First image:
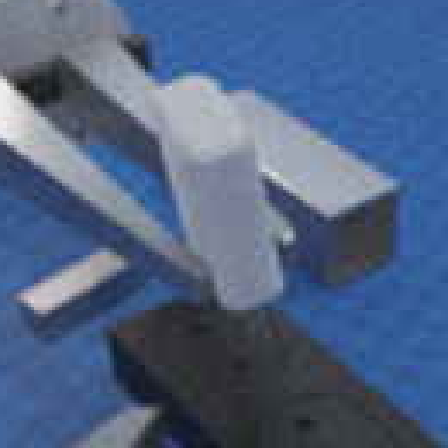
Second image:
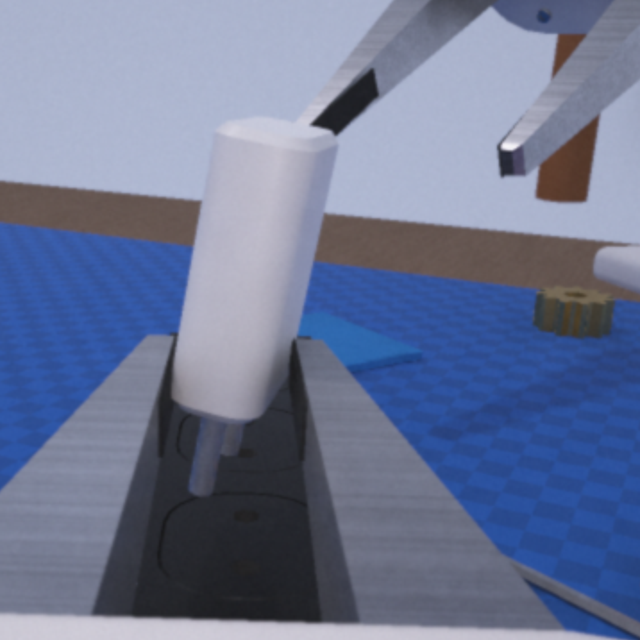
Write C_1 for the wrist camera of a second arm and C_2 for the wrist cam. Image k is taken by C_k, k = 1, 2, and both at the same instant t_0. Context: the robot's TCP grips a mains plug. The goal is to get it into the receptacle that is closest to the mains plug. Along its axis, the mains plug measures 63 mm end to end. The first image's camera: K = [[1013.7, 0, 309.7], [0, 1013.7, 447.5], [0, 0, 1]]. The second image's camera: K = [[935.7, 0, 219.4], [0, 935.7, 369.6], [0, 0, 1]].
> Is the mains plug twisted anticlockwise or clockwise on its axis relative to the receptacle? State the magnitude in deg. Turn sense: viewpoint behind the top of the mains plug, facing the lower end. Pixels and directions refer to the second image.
14° clockwise
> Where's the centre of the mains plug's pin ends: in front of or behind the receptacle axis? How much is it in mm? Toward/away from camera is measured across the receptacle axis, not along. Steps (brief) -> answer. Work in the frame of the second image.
The second image: lower end at (214, 472), receptacle at (245, 540)
The first image: lower end at (247, 316), receptacle at (219, 346)
Let g be the gap along the axis, d the offset away from the second image's camera, and s the offset to the right in the second image
s ≈ -6.1 mm
In the second image it looks 12.2 mm out along the axis: 0.87 g + 0.49 d + 0.01 s = 12.2
In the first image it looks 7.5 mm out along the axis: 0.77 g - 0.54 d - 0.33 s = 7.5
Solving: g = 11.0 mm, d = 5.5 mm
Answer: 5.5 mm behind
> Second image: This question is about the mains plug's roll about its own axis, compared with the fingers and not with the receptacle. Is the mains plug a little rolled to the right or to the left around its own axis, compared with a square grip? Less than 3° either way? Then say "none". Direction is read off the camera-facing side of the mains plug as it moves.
Left
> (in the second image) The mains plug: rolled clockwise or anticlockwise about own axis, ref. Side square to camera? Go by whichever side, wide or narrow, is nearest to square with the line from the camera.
Clockwise
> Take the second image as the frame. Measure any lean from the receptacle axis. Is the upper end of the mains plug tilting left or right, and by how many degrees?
Right, 9 degrees
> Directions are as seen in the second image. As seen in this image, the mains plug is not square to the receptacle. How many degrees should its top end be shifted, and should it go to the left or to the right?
9 degrees, to the left
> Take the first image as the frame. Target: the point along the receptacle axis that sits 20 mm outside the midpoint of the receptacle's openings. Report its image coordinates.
(214, 287)
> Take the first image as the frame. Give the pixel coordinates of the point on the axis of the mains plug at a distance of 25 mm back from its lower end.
(229, 244)
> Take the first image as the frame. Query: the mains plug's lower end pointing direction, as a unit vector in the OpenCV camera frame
[0.13, 0.63, 0.77]
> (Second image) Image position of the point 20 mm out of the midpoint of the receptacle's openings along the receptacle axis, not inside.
(249, 439)
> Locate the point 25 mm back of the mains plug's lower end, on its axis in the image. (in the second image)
(239, 345)
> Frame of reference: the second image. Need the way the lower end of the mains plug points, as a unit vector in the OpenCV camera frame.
[-0.18, 0.93, 0.33]
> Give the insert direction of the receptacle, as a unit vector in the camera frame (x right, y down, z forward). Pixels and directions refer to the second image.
[-0.02, 0.95, 0.32]
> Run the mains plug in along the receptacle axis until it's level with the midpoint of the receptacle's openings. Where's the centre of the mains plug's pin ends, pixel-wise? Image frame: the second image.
(213, 525)
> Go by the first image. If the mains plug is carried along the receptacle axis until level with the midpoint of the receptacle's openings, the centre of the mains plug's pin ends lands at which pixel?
(248, 347)
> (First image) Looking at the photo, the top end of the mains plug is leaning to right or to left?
left
